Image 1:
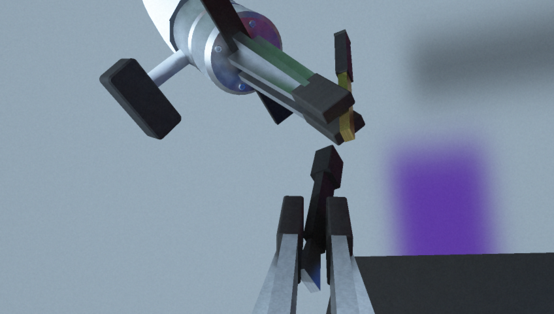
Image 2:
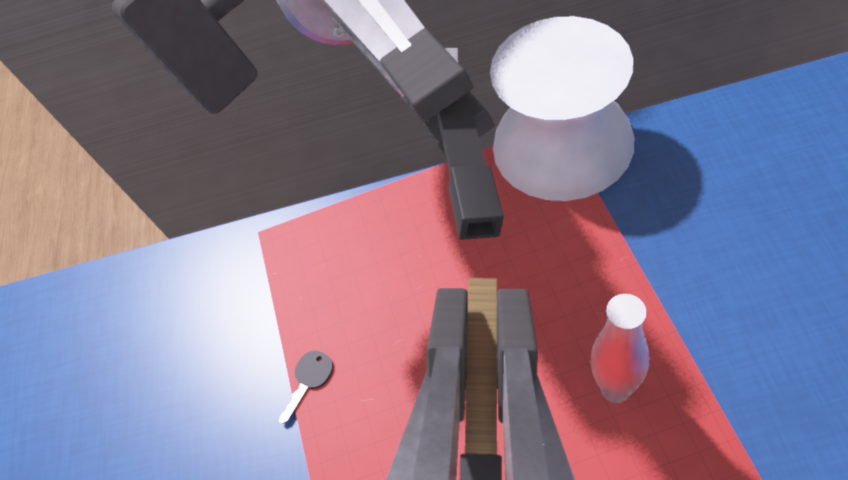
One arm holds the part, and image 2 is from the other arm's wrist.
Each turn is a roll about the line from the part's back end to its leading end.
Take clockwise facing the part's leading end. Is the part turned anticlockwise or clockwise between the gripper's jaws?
Clockwise
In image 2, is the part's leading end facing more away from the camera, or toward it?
Toward
